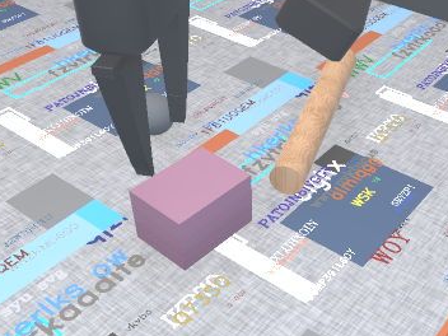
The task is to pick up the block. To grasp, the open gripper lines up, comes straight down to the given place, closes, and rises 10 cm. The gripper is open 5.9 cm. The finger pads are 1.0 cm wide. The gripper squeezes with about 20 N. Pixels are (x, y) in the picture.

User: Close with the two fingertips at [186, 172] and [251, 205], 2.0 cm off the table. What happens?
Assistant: It's held firmly, and lifts cleanly.
